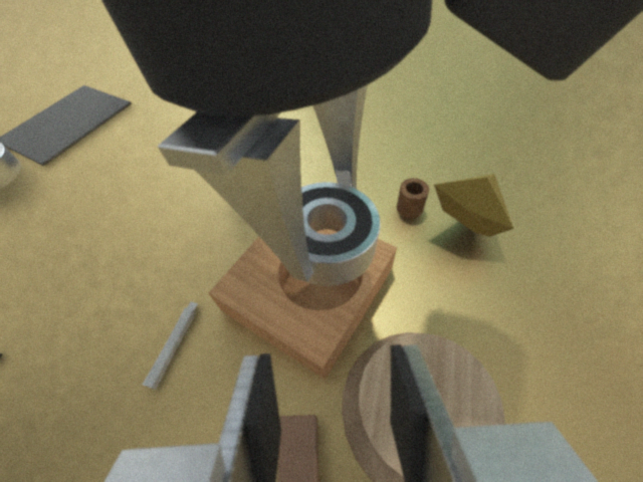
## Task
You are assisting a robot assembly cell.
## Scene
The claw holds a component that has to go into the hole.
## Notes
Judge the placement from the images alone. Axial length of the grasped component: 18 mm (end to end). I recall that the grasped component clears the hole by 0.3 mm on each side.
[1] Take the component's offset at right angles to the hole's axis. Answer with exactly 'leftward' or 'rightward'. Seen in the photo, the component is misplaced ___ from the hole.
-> rightward

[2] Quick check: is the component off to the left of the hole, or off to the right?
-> It's off to the right.

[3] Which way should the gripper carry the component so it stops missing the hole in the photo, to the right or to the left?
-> It should carry it to the left.

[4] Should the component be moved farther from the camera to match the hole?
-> Yes

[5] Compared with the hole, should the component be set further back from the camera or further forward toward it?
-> Further back

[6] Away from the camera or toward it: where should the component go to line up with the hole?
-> Away from it

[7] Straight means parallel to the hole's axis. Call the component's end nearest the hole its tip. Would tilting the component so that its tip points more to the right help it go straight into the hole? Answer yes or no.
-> yes

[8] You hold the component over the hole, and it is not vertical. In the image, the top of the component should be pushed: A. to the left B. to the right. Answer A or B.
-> A
